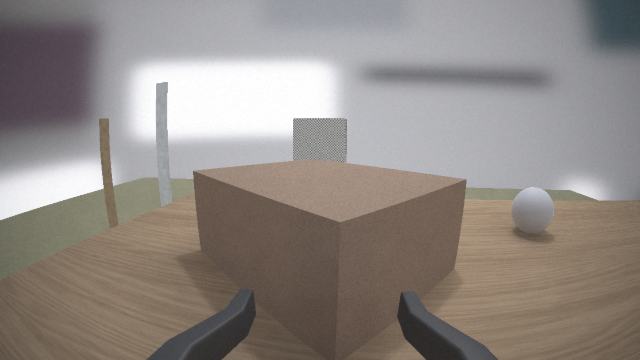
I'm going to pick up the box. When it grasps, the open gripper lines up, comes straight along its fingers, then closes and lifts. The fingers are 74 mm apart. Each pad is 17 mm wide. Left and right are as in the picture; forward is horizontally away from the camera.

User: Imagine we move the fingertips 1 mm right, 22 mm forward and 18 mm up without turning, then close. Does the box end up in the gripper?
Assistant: No
